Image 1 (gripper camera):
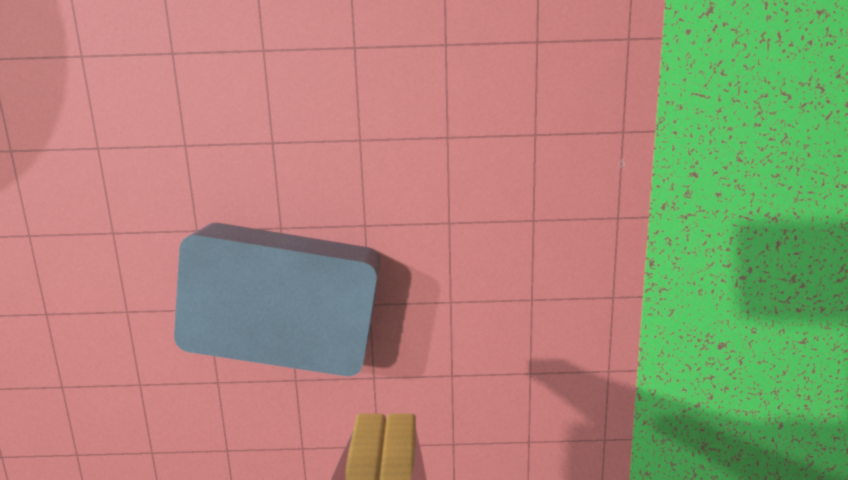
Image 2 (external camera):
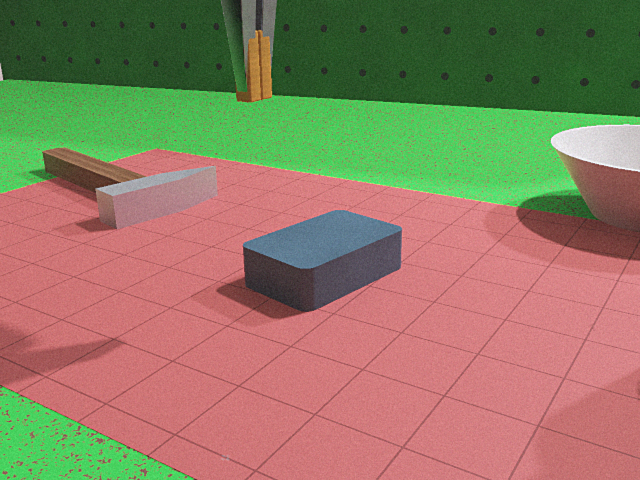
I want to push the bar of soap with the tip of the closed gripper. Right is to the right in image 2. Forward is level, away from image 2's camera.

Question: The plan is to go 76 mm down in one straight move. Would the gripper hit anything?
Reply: No
